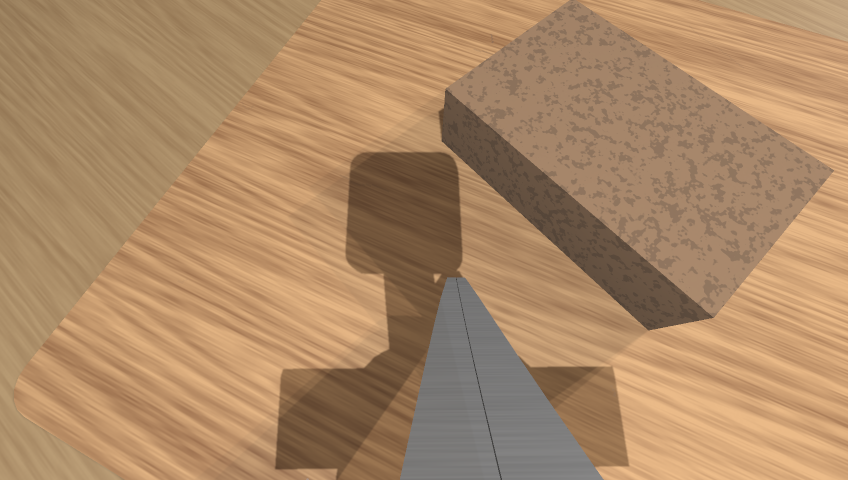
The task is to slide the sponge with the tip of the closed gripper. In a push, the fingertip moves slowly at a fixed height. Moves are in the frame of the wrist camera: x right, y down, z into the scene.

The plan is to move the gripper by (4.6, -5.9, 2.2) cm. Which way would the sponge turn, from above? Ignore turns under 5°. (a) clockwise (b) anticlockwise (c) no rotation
a

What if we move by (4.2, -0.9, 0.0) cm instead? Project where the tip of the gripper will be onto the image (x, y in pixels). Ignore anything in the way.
(585, 265)

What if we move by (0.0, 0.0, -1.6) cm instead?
(460, 302)
